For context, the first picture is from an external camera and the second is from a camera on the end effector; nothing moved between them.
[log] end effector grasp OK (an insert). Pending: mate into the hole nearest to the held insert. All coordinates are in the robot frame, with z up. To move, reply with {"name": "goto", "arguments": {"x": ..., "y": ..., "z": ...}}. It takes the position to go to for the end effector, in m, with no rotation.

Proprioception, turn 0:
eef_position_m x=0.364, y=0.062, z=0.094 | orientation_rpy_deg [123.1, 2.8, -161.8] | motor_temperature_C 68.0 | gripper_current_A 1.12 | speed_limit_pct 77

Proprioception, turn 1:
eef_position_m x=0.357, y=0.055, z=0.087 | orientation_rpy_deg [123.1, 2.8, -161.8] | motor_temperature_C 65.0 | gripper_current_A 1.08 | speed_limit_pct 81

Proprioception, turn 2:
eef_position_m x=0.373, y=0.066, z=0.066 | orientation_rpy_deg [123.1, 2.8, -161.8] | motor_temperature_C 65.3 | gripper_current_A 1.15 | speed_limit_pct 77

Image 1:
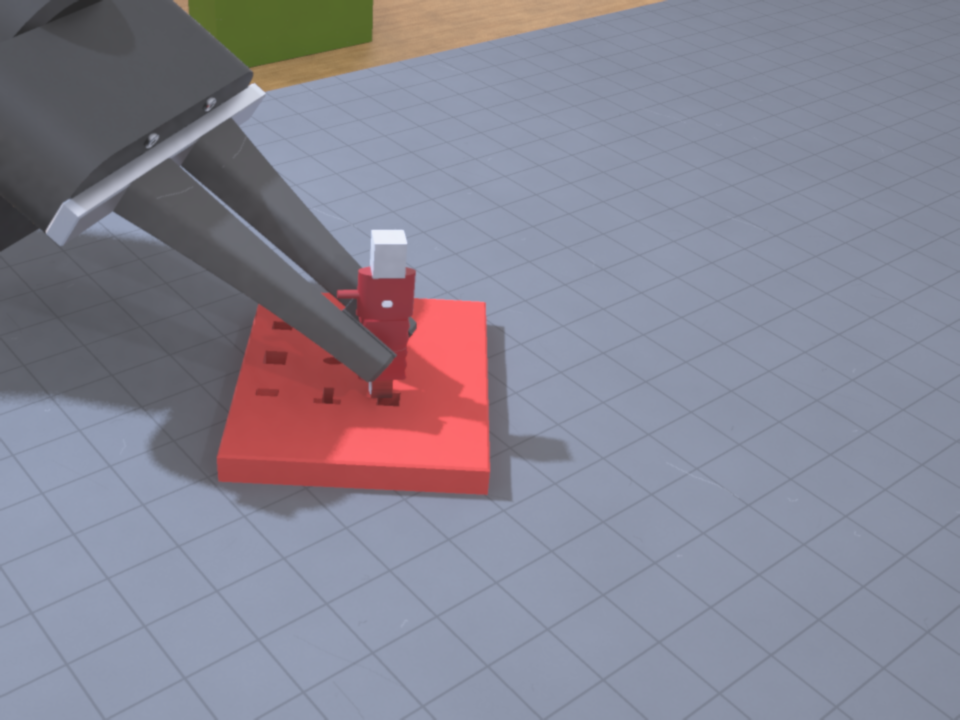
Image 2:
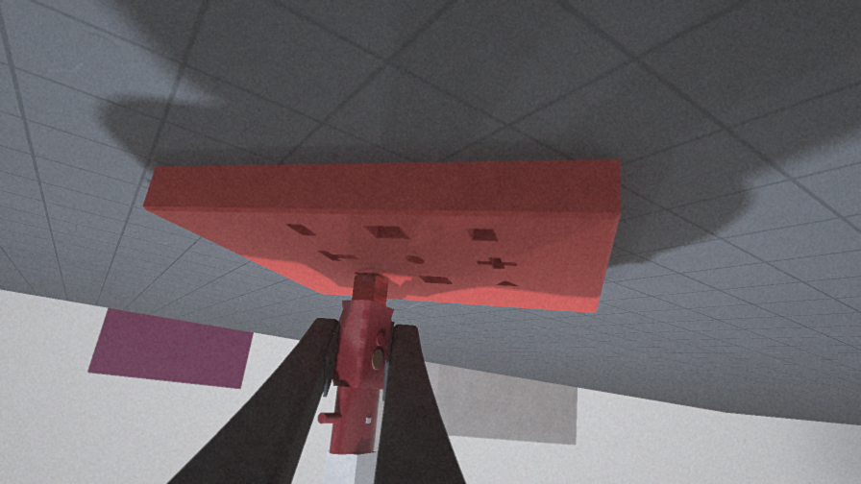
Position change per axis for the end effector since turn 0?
x=0.009, y=0.004, z=-0.028
